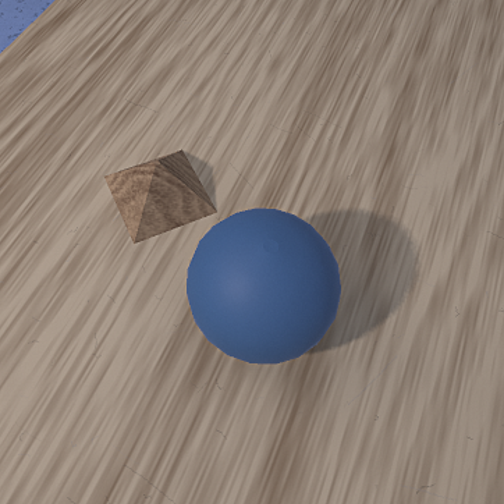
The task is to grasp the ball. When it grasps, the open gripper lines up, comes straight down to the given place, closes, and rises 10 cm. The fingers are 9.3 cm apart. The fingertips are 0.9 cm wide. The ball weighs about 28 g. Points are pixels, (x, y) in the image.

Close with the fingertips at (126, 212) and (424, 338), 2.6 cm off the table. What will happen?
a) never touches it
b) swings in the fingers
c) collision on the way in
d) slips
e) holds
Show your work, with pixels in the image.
Way in: clear.
The fingers overlap it by 1.9 cm from their tips.
Width at the pads: 4.3 cm
Once gripped, the pads press on it about 10° from head-on.
Weight: about 28 g
Center of mass: (262, 284), 0.3 cm horizontally from the middle of where it's gripped
The pads can hold that.
Answer: e
